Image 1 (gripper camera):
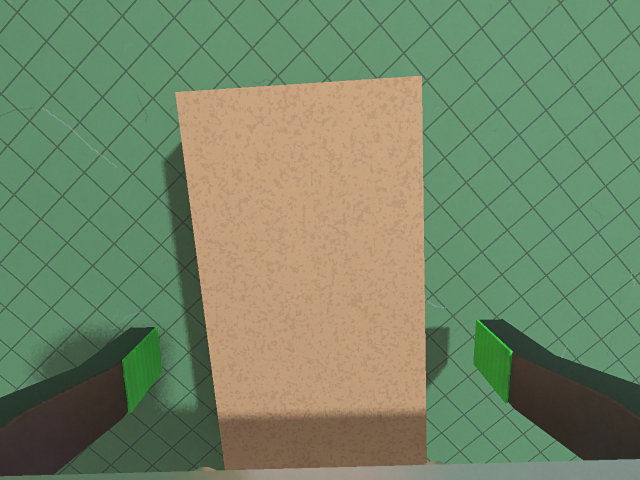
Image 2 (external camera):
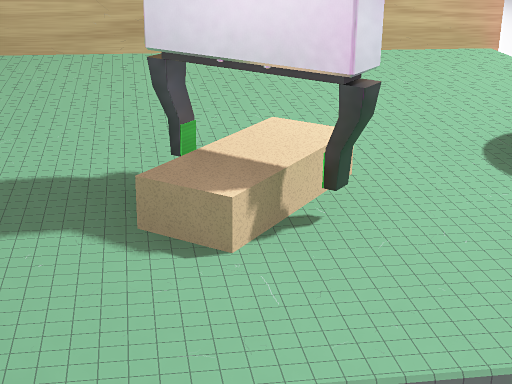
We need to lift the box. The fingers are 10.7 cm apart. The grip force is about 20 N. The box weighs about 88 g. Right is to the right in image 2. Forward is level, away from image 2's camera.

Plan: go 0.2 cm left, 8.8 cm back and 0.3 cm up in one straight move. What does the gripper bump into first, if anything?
The box
